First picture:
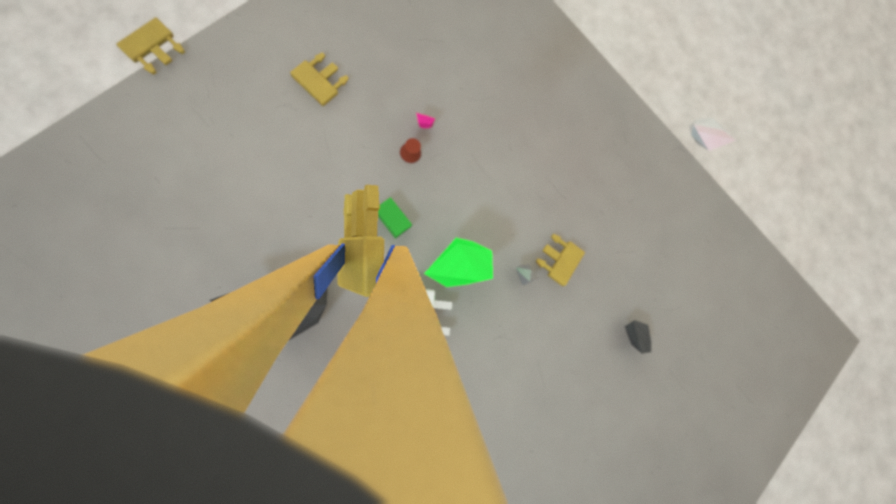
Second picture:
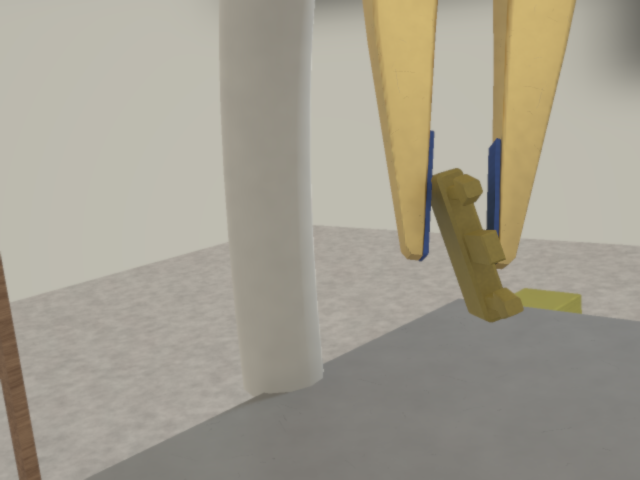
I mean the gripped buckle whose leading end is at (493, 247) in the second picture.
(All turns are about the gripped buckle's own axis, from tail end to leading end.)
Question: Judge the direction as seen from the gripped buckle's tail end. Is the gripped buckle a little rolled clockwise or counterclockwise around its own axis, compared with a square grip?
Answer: Clockwise

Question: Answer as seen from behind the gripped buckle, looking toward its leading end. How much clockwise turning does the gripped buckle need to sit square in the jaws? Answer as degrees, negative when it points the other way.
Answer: -26

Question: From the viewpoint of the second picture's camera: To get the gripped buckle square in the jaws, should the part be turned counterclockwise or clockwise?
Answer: Clockwise

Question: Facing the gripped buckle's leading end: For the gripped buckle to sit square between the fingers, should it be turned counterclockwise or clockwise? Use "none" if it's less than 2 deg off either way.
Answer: Clockwise
